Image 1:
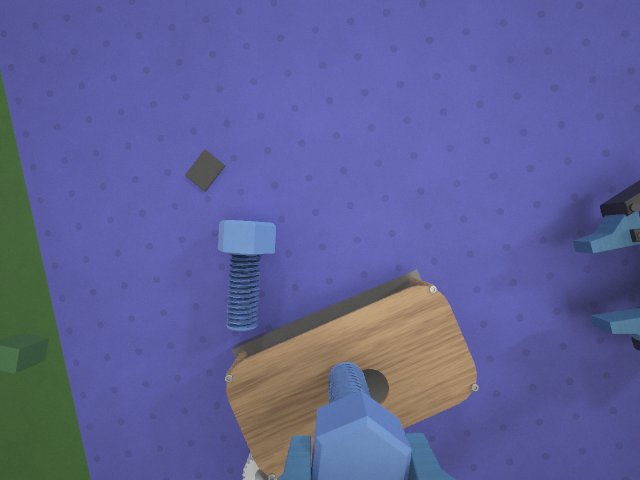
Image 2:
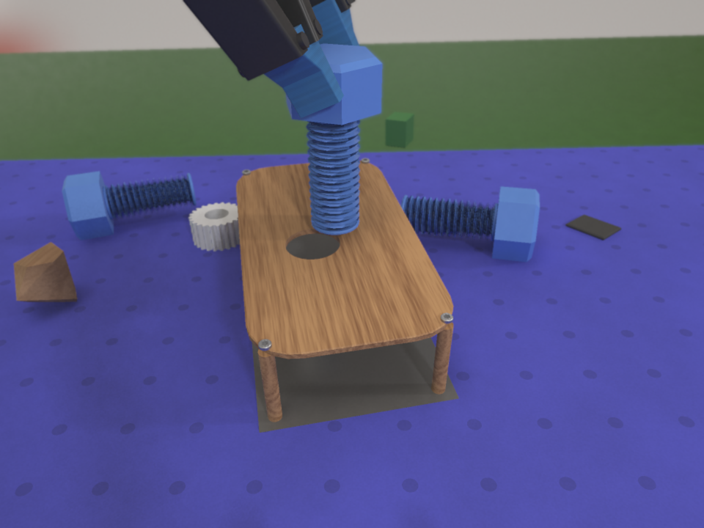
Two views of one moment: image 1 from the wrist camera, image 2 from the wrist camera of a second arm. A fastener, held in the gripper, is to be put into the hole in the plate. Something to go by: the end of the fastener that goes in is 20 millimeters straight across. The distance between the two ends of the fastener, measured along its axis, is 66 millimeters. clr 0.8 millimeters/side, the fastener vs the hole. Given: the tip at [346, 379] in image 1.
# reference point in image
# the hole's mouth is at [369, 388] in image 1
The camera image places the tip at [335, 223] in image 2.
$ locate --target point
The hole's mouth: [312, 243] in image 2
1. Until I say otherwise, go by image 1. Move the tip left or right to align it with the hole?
right

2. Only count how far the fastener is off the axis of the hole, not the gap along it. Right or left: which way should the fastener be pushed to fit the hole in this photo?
It should be pushed to the right.

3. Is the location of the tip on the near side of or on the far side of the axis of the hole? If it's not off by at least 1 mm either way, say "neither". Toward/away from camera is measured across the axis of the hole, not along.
near side

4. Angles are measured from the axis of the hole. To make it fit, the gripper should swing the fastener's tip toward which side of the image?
Left

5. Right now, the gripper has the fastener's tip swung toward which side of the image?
Right
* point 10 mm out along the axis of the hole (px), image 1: [373, 398]
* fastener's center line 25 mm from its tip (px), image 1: [350, 404]
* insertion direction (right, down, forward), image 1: [-0.02, 0.00, 1.00]
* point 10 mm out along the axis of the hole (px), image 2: [311, 221]
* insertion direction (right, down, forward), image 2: [0.01, 0.81, 0.58]
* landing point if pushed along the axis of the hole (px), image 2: [335, 228]
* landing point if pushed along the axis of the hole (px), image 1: [346, 377]

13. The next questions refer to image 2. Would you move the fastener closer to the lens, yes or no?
Yes

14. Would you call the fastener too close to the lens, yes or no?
No
